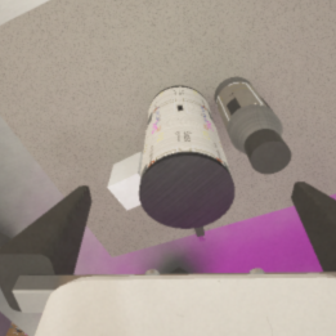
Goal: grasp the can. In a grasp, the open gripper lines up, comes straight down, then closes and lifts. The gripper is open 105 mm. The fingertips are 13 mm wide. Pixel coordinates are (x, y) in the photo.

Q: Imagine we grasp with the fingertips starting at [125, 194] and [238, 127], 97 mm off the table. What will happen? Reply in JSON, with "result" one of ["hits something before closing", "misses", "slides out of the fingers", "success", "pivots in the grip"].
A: {"result": "success"}
